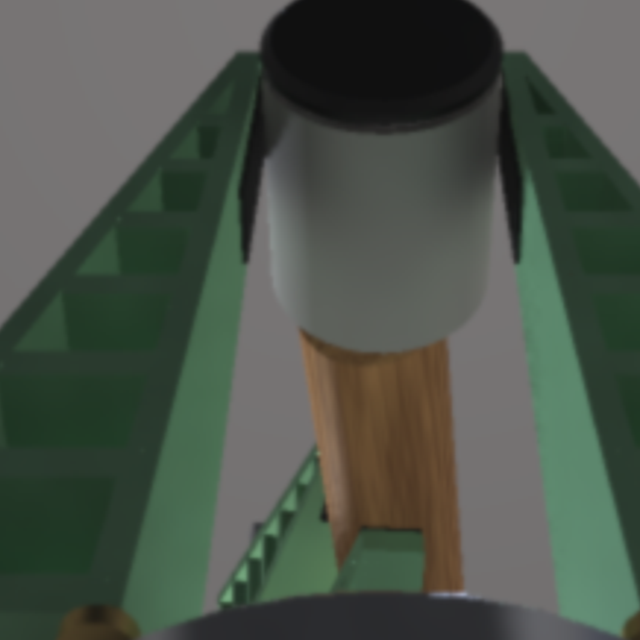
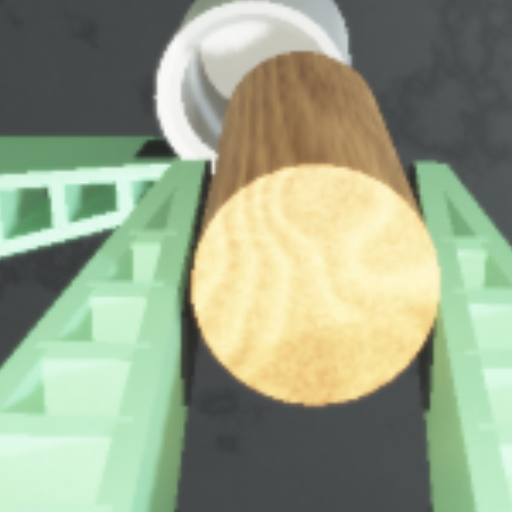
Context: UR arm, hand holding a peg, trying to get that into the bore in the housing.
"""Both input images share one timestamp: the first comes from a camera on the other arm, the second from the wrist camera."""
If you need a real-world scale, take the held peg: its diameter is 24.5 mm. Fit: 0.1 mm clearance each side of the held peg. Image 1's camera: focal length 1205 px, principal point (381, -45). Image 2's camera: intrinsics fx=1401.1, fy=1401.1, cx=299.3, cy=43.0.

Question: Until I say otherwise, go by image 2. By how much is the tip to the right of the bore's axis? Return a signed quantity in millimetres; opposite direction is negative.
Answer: +8.6
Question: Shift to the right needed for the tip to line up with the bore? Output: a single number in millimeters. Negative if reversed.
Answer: -8.6
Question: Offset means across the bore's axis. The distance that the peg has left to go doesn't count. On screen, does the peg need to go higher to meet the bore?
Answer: Yes
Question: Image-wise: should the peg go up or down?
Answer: Up
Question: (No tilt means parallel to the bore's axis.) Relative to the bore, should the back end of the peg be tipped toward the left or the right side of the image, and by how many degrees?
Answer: Toward the left side, 2 degrees
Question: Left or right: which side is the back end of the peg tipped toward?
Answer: Right
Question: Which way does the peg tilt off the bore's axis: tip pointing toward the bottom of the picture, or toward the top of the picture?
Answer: Down
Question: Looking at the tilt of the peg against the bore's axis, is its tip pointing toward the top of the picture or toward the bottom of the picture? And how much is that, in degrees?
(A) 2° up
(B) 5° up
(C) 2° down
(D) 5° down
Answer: D
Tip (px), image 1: (370, 305)
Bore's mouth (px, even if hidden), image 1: (380, 268)
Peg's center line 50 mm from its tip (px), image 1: (391, 490)
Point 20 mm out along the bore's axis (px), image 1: (379, 361)
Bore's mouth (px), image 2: (253, 96)
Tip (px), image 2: (302, 128)
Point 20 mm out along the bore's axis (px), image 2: (245, 128)
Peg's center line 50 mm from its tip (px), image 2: (309, 207)
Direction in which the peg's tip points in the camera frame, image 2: [-0.02, -0.13, 0.99]
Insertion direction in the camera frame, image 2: [0.03, -0.21, 0.98]
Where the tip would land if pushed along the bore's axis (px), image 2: (304, 102)
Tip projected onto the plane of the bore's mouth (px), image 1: (370, 229)
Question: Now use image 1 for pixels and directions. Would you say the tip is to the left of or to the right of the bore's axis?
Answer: Left
